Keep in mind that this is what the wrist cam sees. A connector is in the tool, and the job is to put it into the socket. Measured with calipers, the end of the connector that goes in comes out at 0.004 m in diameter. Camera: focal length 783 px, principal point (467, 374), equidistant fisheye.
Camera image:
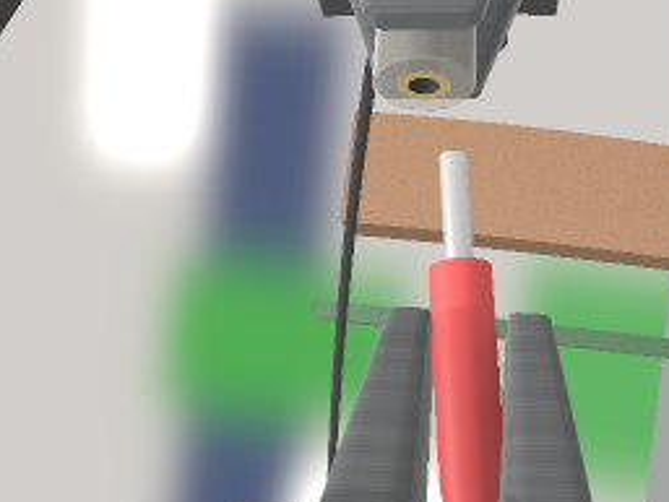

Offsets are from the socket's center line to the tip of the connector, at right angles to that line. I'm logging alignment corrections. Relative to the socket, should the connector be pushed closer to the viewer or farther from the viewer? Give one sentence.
It should be pushed closer to the viewer.
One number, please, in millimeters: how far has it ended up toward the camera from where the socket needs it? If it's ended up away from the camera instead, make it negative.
-4 mm
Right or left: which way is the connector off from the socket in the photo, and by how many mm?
Right, 5 mm
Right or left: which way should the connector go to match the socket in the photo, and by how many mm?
Left, 5 mm
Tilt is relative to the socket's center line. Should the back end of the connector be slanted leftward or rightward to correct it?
It should be slanted leftward.
